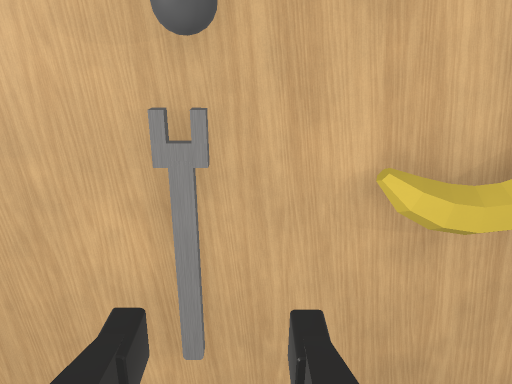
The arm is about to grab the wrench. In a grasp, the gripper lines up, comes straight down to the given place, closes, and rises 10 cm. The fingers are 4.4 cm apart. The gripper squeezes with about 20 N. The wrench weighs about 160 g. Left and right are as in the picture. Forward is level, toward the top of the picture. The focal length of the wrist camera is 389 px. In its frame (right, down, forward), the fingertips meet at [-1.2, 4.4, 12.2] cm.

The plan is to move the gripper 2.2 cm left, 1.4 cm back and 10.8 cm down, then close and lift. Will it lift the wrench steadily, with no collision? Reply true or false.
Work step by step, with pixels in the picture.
Open fingertips: [160, 226] and [235, 227]
Their height above the table: 0.5 cm
Way in: clear.
The fingers overlap it by 0.3 cm from their tips.
Width at the pads: 1.3 cm
Once gripped, the pads press on it head-on.
Weight: about 160 g
Center of mass: [186, 235], 0.6 cm horizontally from the middle of where it's gripped
The pads can hold that.
Answer: true
